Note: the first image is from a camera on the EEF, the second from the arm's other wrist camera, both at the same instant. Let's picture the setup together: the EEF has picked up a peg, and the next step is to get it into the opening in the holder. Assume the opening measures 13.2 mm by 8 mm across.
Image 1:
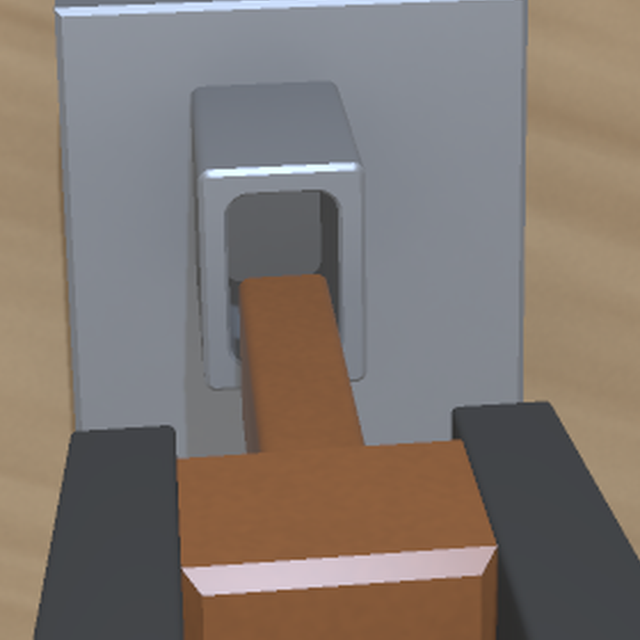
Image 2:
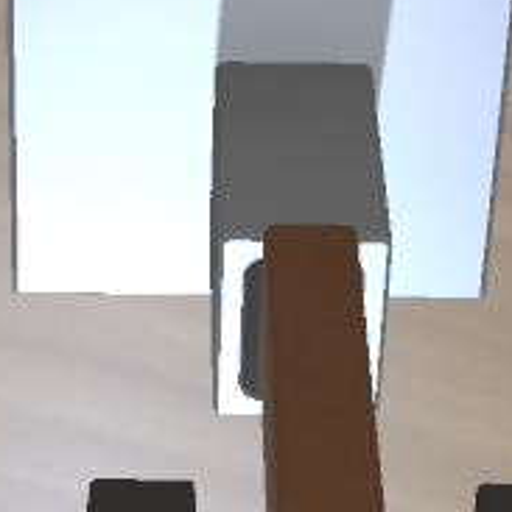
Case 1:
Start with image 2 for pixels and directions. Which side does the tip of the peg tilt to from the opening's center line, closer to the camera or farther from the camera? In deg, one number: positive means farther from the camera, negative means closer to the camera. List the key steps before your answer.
If it were straight, the peg would be seen about 43° from end-on
It's seen about 43° from end-on
Its back end leans 43 - 43 = 0°
Final answer: 0

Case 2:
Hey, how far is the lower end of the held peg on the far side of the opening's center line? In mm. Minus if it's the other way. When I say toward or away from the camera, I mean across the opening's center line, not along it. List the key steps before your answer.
Image 2: tip at (307, 288), opening at (300, 330)
Image 1: tip at (284, 350), opening at (284, 280)
Let g be the gap along the axis, d the offset away from image 2's camera, and s the offset to the right in image 2
s ≈ 0.6 mm
In image 2 it looks -2.8 mm out along the axis: 0.7 g + 0.72 d = -2.8
In image 1 it looks 4.9 mm out along the axis: 0.41 g - 0.91 d - 0.05 s = 4.9
Solving: g = 1.1 mm, d = -4.9 mm
Final answer: -4.9
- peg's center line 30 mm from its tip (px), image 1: (323, 582)
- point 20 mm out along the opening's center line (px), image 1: (308, 411)
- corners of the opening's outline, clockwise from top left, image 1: (226, 197), (338, 191), (340, 360), (231, 367)
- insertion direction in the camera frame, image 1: [-0.12, -0.25, 0.96]
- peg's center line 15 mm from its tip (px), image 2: (318, 455)
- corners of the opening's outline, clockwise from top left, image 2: (247, 259), (363, 260), (352, 399), (241, 398)
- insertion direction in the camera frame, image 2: [0.00, -0.48, 0.88]
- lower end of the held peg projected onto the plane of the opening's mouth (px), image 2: (306, 277)
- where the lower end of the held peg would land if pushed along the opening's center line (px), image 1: (283, 343)
